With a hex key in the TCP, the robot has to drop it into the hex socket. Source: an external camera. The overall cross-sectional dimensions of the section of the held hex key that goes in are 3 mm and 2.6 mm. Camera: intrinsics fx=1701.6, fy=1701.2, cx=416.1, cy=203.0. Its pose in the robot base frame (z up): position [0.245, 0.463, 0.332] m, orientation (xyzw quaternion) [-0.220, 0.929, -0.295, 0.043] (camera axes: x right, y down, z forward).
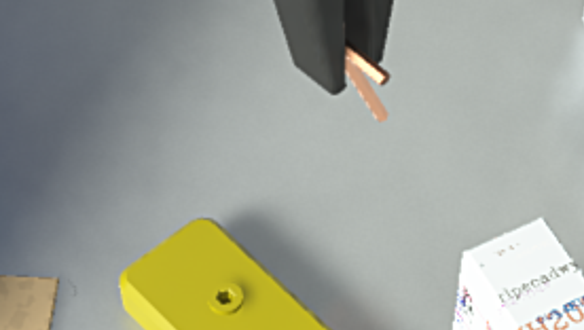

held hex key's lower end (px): (382, 116)
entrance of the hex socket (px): (225, 296)
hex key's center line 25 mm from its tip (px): (353, 71)
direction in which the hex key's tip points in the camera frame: [0.21, 0.32, 0.92]
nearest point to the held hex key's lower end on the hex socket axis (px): (219, 226)
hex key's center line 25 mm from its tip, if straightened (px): (386, 41)
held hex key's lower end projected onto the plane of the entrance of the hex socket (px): (378, 189)
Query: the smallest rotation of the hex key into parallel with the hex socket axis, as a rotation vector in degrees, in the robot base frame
[21, -7, 0]
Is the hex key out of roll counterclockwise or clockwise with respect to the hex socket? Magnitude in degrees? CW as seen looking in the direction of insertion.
Unclear from this view: probably between 28° clockwise and 14° counterclockwise. I'd look again from closer, or from another side.
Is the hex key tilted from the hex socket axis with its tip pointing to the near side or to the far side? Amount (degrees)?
far side, 15°
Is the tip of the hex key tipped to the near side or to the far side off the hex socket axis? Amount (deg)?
far side, 15°
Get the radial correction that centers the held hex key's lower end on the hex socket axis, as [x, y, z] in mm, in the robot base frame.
[16.7, 41.2, 0.0]
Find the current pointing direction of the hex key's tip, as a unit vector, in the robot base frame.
[-0.12, -0.35, -0.93]
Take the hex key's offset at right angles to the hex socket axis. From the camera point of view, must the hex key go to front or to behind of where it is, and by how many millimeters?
To front, 28.4 mm
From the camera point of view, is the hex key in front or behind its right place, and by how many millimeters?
Behind, 28.4 mm
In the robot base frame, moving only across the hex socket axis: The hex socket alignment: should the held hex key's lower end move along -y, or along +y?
+y
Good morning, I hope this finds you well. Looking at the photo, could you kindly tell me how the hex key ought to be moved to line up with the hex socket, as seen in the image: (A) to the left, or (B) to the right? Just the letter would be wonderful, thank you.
A
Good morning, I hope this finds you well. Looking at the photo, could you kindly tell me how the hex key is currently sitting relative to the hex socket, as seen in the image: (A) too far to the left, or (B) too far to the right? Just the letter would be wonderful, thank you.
B
